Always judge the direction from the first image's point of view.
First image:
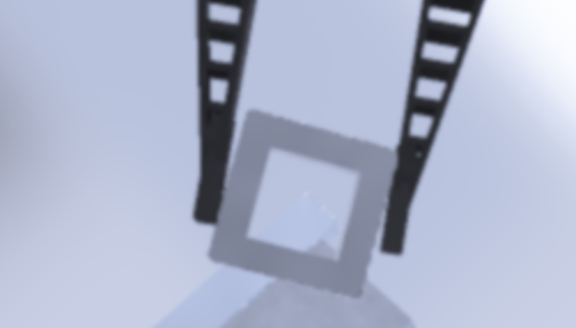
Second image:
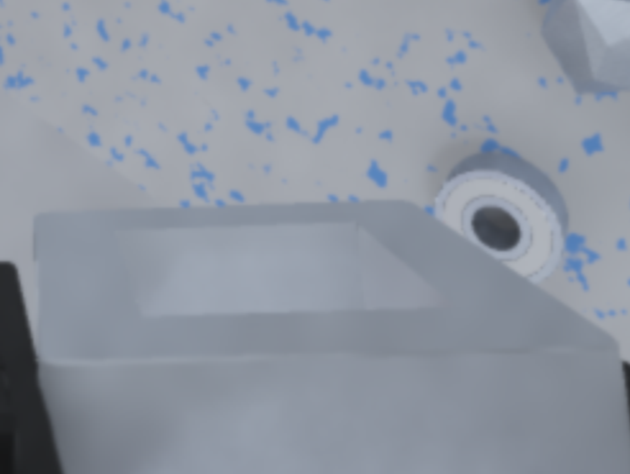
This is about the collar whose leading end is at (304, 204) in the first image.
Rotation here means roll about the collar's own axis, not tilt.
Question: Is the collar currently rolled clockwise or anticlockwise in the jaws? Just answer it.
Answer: clockwise
